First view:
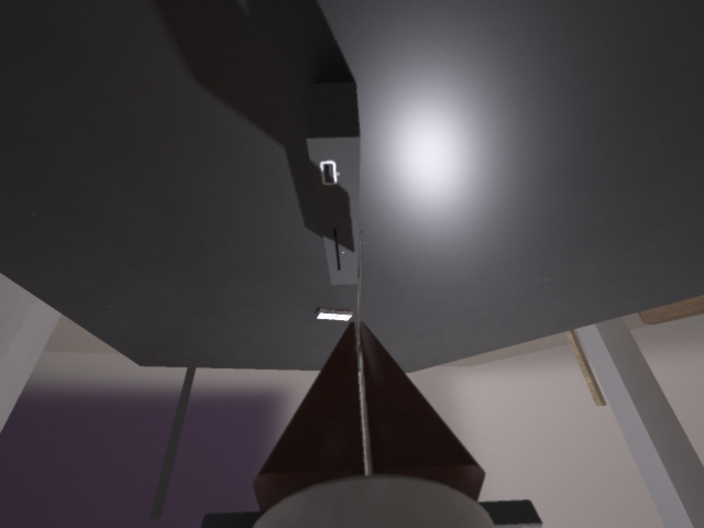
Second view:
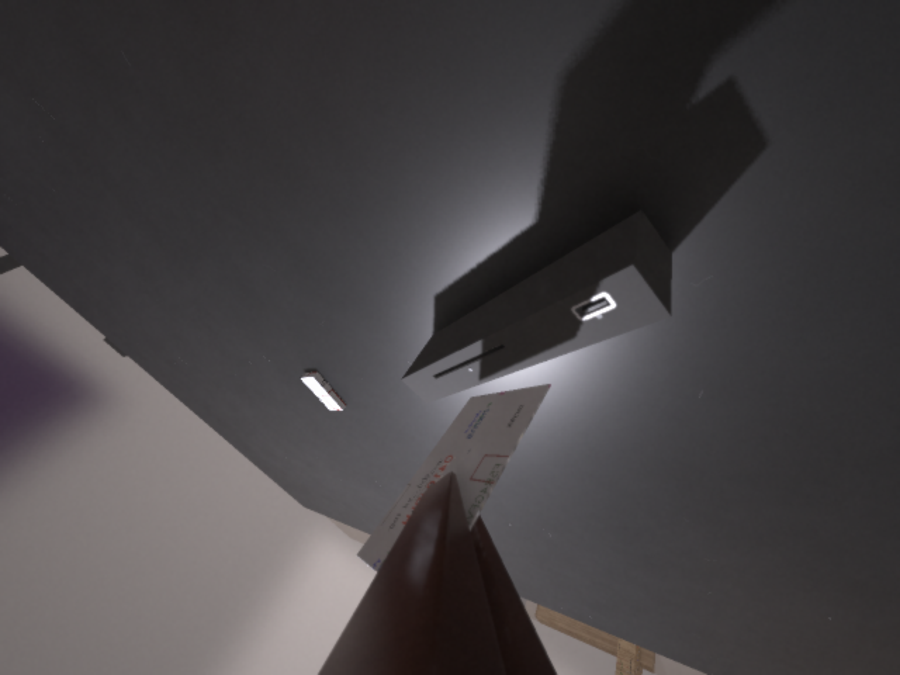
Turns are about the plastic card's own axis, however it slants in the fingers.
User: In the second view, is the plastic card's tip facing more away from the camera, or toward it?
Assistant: Away
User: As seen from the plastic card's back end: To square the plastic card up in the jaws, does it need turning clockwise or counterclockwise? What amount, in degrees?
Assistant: 0.3° clockwise
